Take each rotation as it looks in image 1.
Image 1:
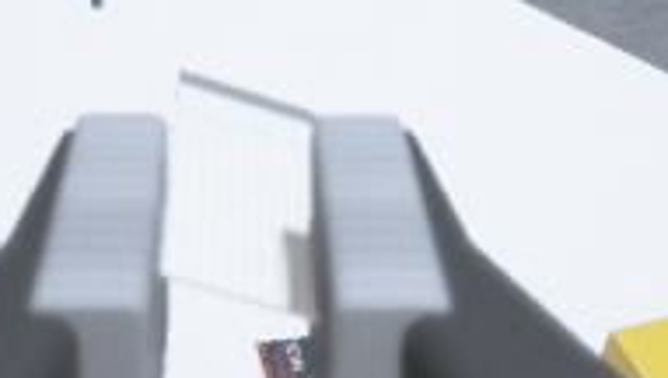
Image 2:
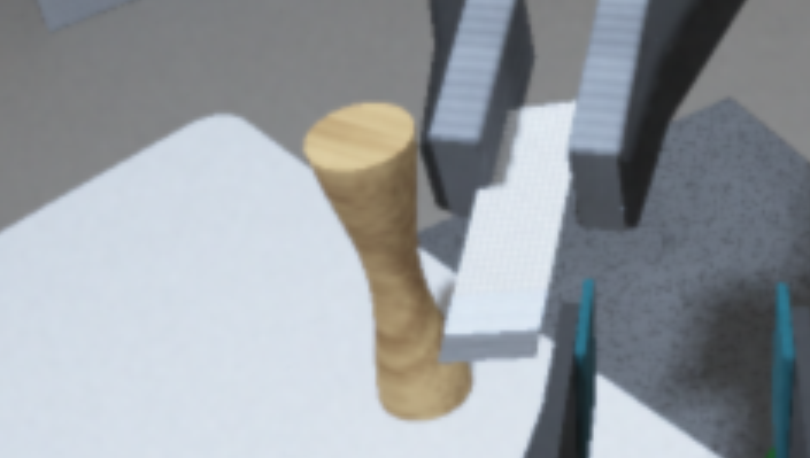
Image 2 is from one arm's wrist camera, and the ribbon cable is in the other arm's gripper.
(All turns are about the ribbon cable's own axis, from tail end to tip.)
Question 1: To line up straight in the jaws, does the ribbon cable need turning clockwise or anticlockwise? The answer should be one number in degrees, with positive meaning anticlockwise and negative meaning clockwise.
19
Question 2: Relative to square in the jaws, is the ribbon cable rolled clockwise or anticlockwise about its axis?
Clockwise
